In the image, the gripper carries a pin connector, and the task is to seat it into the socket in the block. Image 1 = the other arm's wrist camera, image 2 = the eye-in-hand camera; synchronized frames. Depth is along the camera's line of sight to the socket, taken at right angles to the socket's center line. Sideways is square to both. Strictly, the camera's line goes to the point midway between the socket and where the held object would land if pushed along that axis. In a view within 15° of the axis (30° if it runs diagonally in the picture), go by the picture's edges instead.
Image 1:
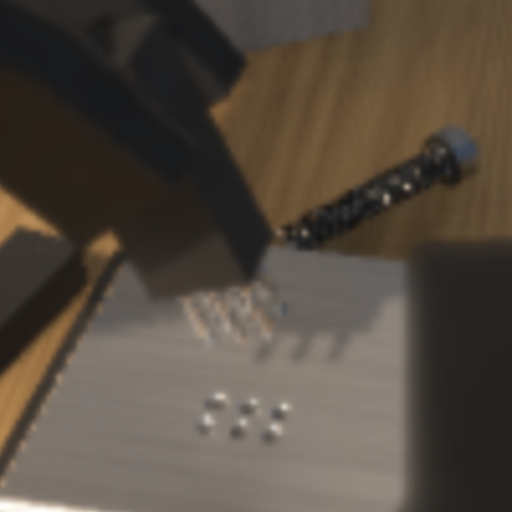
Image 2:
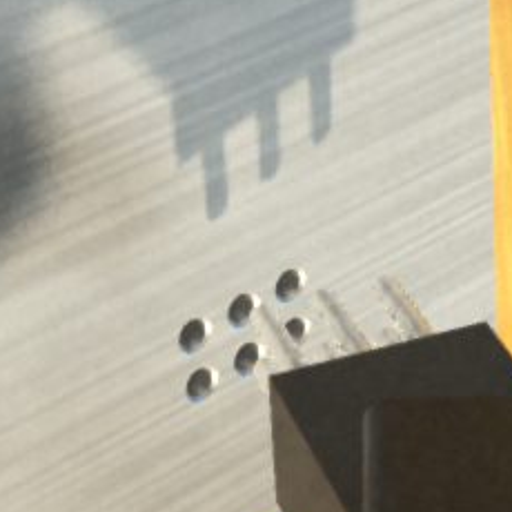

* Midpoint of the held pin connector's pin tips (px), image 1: (246, 327)
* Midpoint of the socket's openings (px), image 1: (243, 418)
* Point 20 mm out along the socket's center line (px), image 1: (224, 270)
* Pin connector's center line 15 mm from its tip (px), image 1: (183, 214)
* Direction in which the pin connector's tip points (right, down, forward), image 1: [0.36, 0.76, 0.54]
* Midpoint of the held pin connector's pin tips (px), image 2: (325, 326)
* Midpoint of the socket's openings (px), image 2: (246, 334)
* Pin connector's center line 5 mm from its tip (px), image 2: (358, 378)
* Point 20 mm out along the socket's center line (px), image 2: (484, 494)
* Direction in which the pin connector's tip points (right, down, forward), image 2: [-0.37, -0.50, 0.78]
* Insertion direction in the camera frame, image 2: [-0.66, -0.38, 0.65]
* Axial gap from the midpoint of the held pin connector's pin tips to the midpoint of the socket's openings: 8.3 mm
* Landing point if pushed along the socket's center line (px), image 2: (232, 266)
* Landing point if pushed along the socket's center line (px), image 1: (253, 386)

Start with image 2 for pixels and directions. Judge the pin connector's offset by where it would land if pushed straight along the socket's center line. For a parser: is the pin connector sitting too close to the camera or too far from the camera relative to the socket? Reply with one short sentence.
It is too close to the camera.

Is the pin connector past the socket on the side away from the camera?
No

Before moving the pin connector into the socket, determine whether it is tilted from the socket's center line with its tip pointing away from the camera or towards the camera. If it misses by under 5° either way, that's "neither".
Away

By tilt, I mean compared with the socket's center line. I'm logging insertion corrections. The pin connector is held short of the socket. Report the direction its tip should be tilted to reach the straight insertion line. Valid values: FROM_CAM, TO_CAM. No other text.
TO_CAM

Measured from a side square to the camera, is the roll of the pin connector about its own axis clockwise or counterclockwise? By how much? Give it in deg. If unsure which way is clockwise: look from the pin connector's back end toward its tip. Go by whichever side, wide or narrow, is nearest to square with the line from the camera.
Clockwise, 24.3°

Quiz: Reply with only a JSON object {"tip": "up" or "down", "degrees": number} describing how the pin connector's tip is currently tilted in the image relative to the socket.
{"tip": "up", "degrees": 15.6}

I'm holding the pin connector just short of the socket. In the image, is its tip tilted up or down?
Up
